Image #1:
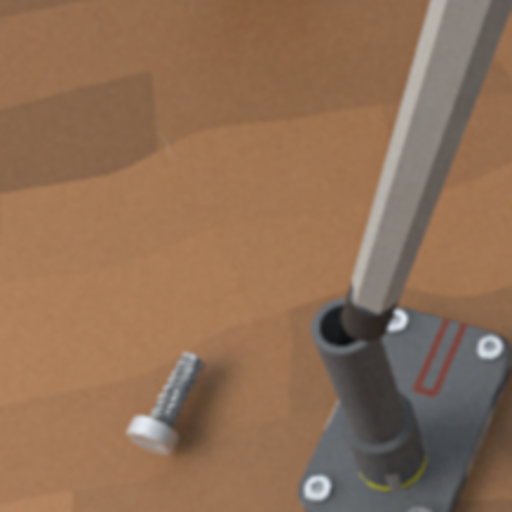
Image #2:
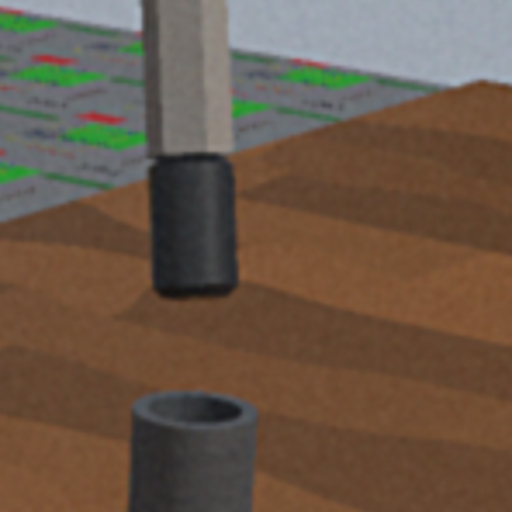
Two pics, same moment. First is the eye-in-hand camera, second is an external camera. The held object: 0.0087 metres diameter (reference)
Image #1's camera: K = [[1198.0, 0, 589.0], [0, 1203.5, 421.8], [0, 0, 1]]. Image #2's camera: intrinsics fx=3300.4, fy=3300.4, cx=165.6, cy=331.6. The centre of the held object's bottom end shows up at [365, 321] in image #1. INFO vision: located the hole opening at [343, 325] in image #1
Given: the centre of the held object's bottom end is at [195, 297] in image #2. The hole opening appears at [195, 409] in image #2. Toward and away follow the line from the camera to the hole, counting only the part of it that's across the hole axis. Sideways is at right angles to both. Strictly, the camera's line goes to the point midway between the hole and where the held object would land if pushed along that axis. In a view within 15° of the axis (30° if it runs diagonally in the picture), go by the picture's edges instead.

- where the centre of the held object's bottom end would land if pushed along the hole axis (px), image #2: [190, 386]
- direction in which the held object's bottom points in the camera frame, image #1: [-0.29, 0.30, 0.91]

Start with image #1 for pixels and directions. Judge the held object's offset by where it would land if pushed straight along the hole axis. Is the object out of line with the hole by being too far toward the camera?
Yes

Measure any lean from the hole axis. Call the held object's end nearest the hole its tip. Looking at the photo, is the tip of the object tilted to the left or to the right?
To the left.

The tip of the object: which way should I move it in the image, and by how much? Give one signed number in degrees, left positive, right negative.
-13.3°
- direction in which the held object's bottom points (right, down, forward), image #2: [0.04, 1.00, -0.05]
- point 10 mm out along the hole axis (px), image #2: [200, 310]

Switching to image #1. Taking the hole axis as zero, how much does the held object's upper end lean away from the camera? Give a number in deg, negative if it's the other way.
-14.6

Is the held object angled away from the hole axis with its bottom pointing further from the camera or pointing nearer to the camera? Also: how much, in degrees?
14.6° further
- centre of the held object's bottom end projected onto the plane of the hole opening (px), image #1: [373, 347]
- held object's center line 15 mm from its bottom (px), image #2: [189, 147]
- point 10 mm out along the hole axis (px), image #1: [333, 296]

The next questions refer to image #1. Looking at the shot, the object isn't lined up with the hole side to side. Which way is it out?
Right

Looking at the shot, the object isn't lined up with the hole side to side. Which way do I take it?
Left
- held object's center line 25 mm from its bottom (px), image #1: [384, 263]
